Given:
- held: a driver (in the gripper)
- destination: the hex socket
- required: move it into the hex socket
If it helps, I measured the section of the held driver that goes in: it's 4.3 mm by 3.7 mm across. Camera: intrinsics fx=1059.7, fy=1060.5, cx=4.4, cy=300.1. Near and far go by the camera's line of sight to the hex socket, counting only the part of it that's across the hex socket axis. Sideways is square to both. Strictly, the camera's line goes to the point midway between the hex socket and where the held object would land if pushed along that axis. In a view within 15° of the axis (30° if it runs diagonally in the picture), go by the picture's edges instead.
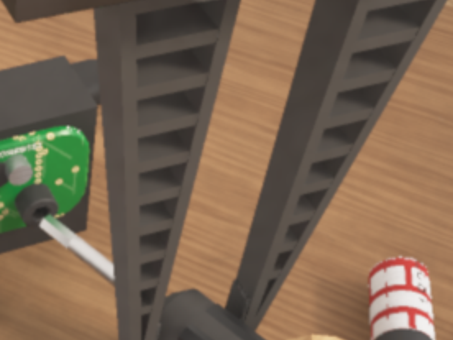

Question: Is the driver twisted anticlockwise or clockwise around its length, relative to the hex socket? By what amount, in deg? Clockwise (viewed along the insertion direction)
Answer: Can't tell exactly from this view: probably between 17° clockwise and 18° anticlockwise. I'd look again from closer, or from another side.

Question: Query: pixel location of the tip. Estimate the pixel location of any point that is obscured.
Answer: (45, 221)

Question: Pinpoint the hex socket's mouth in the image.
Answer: (41, 214)

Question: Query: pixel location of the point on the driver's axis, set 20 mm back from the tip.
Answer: (103, 267)

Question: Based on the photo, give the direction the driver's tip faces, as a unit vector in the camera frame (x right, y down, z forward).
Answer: [-0.67, -0.58, 0.47]

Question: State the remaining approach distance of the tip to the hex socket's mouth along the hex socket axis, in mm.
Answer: 2.6 mm

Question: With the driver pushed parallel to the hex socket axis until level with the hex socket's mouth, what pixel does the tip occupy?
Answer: (41, 214)
